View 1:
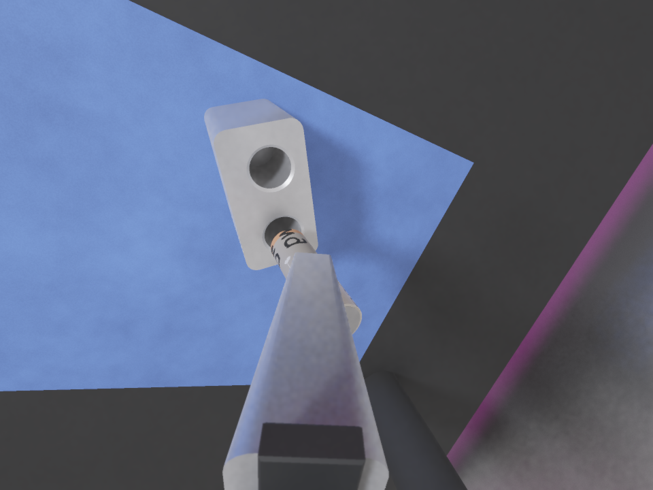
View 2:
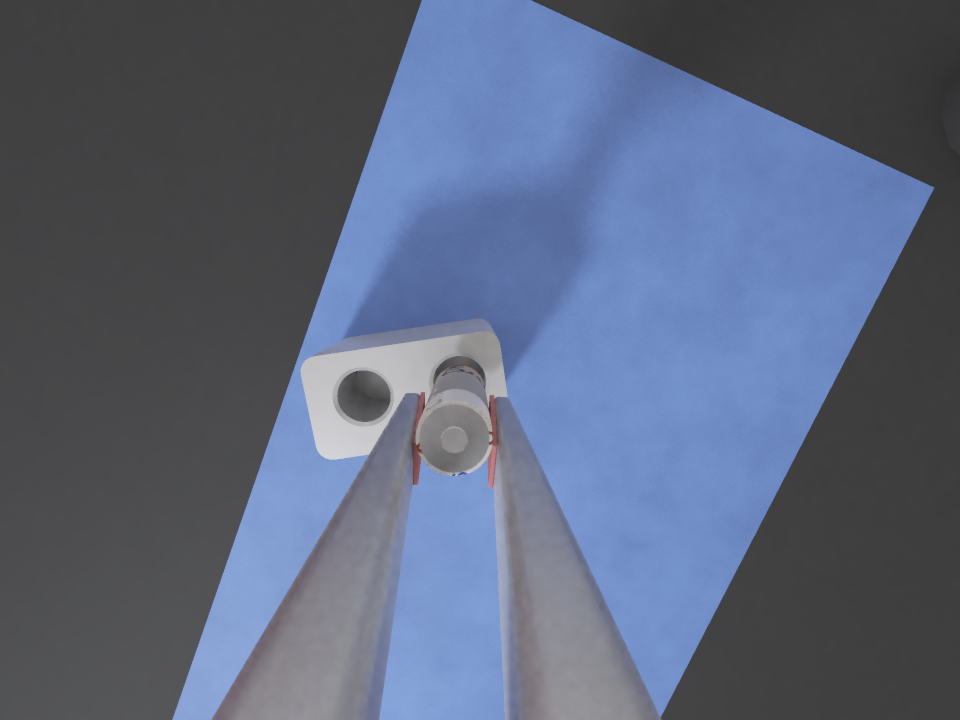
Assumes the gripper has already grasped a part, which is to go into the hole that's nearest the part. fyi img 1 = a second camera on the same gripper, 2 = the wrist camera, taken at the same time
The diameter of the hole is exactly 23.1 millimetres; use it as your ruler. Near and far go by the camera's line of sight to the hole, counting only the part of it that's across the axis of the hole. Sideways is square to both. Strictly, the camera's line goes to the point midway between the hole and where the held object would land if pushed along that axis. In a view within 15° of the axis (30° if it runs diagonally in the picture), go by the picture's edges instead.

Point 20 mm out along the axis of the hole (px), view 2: (459, 393)
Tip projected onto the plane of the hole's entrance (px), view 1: (282, 235)
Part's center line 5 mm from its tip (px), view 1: (290, 249)
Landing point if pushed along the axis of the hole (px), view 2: (459, 384)
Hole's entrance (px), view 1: (283, 235)

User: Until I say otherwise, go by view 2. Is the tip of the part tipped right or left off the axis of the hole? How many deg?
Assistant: Right, 1°
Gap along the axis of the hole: 0.0120 m
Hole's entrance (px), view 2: (459, 382)

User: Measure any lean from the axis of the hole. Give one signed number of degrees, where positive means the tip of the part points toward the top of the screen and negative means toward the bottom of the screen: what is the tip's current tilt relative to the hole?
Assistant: -2

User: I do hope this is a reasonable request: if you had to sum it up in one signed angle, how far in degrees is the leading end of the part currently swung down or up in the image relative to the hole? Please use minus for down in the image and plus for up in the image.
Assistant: -2°
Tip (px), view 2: (459, 390)
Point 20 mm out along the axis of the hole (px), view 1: (293, 251)
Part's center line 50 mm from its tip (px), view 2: (456, 420)
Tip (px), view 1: (288, 245)

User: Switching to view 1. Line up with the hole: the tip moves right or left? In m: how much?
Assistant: Right, 0.0006 m
